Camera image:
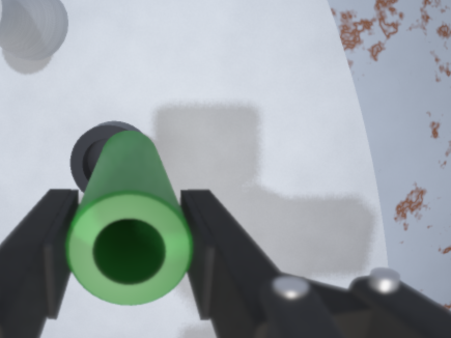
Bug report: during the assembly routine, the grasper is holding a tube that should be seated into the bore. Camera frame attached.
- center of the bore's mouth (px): (109, 165)
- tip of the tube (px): (129, 158)
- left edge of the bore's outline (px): (82, 164)
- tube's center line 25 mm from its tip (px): (129, 169)
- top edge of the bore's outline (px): (109, 138)
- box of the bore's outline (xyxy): [82, 138, 137, 192]
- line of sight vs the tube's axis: 10 degrees
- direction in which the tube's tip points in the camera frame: [0.02, -0.16, 0.99]
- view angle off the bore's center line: 19 degrees
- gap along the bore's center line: 2.6 mm
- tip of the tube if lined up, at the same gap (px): (108, 167)
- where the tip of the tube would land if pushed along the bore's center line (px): (130, 157)
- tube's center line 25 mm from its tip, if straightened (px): (119, 172)
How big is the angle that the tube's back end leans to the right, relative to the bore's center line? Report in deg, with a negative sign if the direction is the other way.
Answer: 10
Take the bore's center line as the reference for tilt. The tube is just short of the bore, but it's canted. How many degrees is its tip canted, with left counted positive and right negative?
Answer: +10°
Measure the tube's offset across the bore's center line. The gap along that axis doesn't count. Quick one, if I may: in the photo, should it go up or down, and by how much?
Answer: Down, 4.7 mm
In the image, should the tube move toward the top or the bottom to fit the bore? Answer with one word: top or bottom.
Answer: bottom
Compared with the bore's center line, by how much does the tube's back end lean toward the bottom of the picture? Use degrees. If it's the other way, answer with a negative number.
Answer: -3
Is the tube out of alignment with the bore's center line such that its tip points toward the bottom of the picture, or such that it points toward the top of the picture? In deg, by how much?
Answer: 3 degrees down
